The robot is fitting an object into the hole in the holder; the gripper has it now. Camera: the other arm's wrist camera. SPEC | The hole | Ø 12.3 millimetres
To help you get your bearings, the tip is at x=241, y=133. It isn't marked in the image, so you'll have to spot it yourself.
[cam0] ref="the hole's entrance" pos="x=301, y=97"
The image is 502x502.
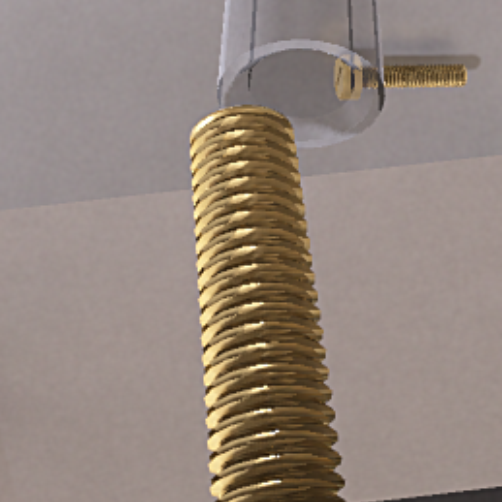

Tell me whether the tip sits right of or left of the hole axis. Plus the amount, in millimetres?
Left, 7 mm
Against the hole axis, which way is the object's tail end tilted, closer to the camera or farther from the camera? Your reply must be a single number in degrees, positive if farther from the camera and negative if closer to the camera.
4
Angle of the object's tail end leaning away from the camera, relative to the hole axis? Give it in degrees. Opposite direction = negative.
4
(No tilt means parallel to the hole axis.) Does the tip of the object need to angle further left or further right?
Further right
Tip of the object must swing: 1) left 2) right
2
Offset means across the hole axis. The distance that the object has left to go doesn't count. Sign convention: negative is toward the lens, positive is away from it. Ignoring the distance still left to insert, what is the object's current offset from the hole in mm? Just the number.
2
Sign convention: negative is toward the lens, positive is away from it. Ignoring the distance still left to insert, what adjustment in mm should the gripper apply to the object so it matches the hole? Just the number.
-2
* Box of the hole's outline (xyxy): [247, 61, 354, 130]
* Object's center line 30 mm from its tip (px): x=269, y=404
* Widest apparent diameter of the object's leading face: 103 px
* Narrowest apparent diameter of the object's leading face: 57 px
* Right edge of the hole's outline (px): x=354, y=99
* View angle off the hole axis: 50 degrees
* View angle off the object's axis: 56 degrees
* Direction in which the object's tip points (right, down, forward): [-0.13, -0.76, 0.64]
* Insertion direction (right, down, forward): [0.00, -0.72, 0.69]
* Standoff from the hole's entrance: 4 mm
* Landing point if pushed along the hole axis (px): x=243, y=105
